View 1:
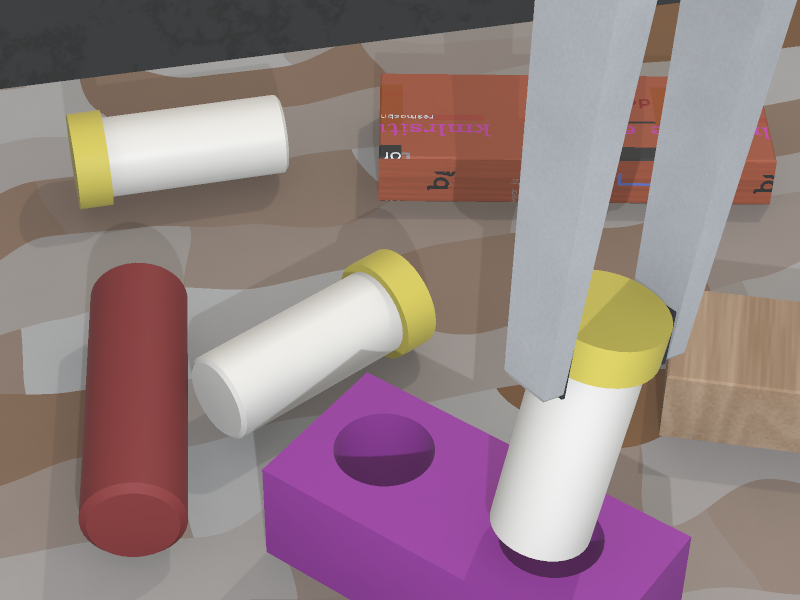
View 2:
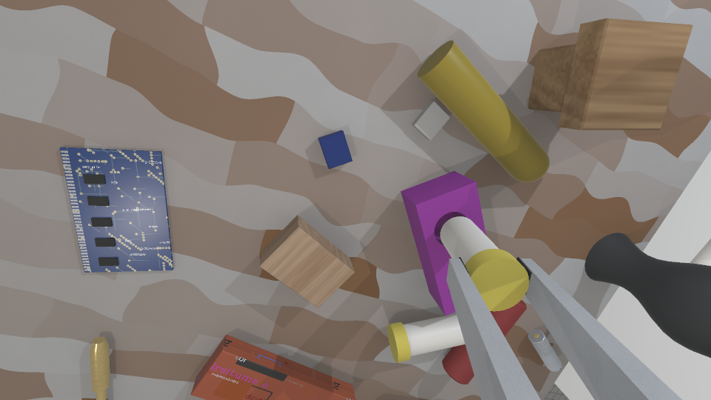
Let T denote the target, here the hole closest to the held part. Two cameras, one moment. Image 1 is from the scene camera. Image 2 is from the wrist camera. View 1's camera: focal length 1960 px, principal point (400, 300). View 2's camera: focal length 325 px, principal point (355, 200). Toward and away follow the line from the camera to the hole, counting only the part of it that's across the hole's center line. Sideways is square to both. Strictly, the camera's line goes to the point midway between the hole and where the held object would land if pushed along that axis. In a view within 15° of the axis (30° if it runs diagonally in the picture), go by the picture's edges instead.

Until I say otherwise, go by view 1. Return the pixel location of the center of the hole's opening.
(551, 537)
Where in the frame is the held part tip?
(539, 527)
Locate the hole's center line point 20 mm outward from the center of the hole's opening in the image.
(556, 479)
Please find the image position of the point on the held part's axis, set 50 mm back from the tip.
(589, 365)
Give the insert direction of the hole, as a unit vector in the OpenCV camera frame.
[-0.01, 0.75, 0.66]
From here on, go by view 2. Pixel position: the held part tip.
(457, 232)
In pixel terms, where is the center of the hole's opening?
(451, 229)
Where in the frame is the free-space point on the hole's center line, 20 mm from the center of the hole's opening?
(466, 241)
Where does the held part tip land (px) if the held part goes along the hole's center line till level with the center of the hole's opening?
(455, 230)
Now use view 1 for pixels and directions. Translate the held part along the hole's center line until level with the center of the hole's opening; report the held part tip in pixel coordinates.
(538, 538)
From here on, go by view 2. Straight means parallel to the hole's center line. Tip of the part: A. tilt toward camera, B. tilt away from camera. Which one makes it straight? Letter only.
A
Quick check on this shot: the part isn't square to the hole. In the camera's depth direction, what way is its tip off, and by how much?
Away from the camera, 10°
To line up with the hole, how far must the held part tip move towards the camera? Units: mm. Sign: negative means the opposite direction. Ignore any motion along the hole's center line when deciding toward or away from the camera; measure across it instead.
3
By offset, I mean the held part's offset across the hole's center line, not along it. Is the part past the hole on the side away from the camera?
Yes
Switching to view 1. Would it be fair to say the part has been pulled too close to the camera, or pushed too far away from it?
pulled
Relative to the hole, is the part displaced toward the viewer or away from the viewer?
Toward the viewer
